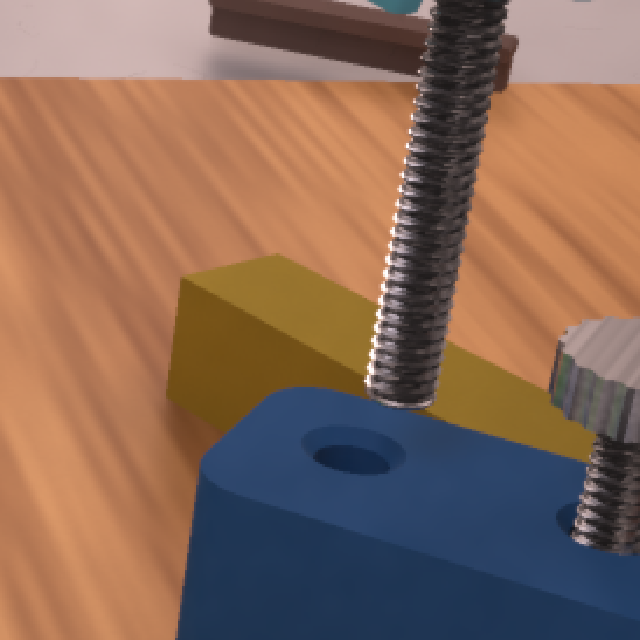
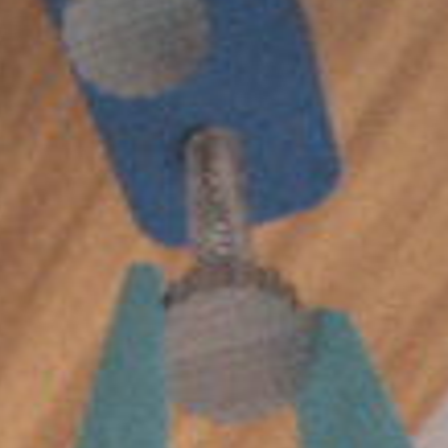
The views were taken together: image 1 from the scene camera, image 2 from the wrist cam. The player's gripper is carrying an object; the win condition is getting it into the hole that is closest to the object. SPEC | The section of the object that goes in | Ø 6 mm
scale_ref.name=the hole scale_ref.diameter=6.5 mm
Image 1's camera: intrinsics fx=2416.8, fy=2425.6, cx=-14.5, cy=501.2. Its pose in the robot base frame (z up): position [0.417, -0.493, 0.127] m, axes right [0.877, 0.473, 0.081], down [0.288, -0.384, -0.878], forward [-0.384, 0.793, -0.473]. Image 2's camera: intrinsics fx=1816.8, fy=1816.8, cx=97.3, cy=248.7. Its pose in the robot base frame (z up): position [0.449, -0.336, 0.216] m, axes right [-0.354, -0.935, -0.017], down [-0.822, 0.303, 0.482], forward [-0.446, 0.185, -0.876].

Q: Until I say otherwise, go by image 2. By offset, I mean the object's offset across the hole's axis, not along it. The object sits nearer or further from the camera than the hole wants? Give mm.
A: Nearer, 4.0 mm.

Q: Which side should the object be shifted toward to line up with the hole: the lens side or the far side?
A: the far side

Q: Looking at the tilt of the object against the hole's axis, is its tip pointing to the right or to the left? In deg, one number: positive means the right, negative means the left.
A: 0

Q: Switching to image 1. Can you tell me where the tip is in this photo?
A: [400, 396]

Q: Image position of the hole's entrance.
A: [353, 449]

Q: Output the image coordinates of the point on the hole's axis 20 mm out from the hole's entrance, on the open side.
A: [391, 229]

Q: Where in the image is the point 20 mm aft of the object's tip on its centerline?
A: [441, 166]

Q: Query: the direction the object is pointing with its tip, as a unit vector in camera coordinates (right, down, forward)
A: [-0.08, 0.88, 0.47]

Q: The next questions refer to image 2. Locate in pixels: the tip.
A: [213, 151]

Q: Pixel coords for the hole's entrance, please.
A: [206, 157]

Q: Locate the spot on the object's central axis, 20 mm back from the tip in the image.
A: [221, 242]

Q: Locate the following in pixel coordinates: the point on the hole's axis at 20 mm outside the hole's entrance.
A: [213, 245]

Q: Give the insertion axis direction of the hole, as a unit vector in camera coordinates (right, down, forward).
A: [0.02, -0.48, 0.88]

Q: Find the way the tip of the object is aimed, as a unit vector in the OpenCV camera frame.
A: [0.02, -0.48, 0.88]

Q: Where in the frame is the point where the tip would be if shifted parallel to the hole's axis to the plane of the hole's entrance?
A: [210, 123]

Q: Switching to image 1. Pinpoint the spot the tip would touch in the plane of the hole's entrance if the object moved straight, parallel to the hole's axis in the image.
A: [386, 469]
